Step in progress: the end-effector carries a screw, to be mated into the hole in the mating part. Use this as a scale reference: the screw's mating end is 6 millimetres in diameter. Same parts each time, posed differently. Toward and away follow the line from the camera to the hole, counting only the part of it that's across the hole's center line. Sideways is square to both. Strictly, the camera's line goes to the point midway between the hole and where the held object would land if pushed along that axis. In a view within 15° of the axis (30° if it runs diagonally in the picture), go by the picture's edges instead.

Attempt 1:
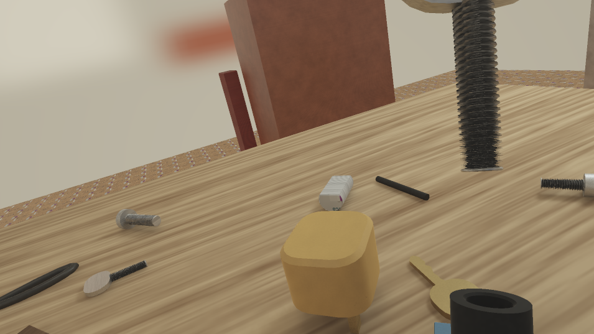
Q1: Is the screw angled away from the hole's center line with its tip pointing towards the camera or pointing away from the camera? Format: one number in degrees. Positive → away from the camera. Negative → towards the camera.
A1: +1
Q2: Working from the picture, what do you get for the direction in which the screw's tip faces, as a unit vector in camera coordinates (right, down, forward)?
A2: [0.05, 1.00, -0.01]

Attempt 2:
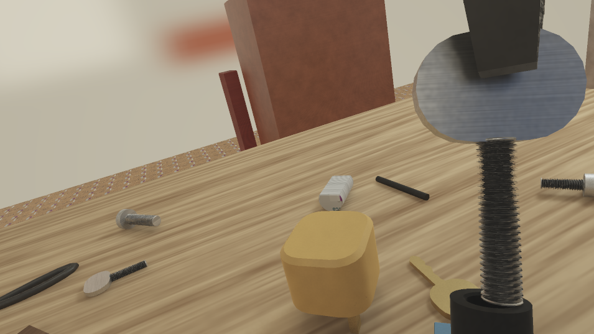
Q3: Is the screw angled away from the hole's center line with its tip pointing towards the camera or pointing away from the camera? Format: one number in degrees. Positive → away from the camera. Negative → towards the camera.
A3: 0
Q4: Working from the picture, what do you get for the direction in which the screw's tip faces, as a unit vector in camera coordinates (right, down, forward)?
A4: [0.02, 1.00, -0.02]

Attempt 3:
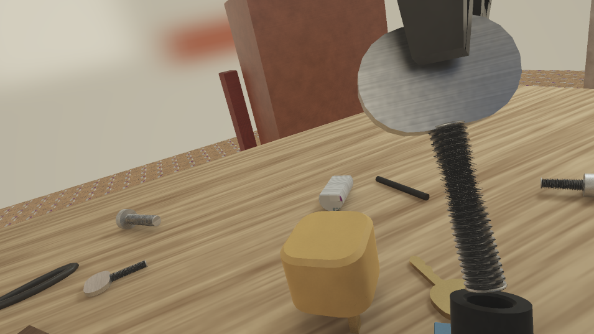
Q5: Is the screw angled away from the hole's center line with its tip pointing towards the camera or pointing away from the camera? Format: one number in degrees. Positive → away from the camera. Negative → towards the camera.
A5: 0
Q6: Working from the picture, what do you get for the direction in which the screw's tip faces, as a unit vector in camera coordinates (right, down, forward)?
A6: [0.19, 0.98, -0.11]

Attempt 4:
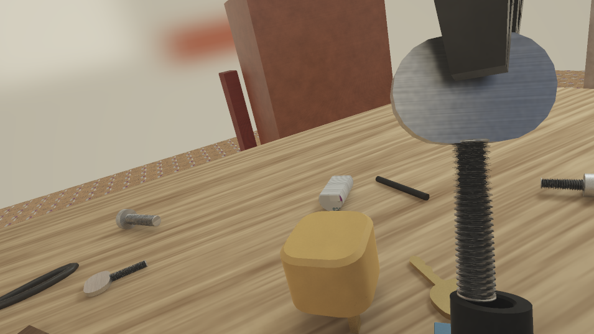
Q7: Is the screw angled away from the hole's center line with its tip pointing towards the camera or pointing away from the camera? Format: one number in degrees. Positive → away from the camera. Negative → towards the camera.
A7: +1
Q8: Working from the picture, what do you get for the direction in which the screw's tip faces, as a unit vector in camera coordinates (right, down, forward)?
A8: [0.03, 1.00, -0.01]

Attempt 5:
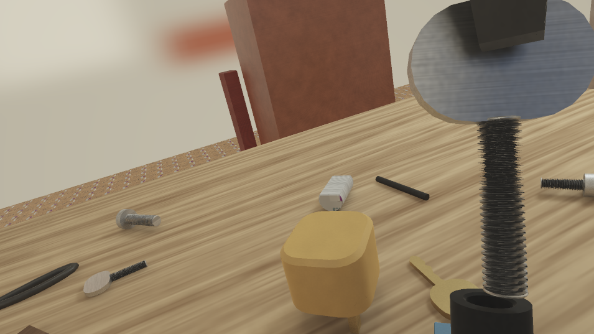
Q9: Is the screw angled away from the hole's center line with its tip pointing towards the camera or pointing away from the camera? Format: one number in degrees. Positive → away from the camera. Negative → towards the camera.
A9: +2
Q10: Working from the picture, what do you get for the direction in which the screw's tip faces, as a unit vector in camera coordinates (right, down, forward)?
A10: [0.04, 1.00, 0.00]

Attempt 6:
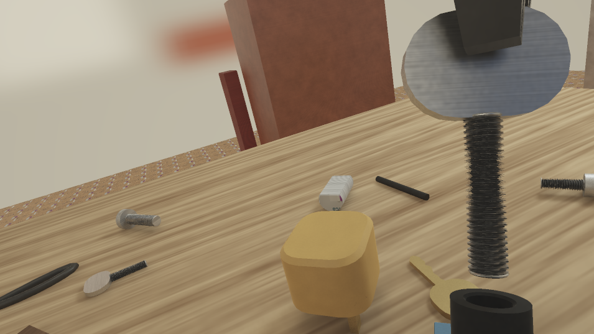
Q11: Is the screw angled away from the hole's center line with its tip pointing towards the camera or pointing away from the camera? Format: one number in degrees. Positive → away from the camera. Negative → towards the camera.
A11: 0
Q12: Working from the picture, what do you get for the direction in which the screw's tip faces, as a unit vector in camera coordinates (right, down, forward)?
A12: [0.02, 1.00, -0.02]

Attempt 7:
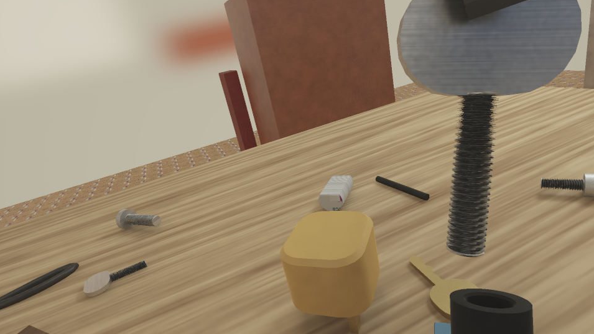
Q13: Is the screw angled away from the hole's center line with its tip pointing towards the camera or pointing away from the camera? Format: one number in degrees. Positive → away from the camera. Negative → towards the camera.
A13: +9
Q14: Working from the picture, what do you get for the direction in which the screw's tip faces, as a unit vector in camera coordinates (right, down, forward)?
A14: [0.00, 0.99, 0.17]

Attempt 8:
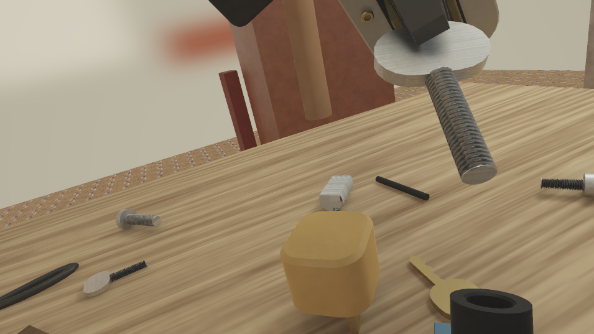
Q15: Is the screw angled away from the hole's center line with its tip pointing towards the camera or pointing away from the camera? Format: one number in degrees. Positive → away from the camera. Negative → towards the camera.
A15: -30
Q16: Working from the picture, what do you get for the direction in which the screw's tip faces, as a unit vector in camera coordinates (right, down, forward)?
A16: [0.04, 0.82, -0.57]
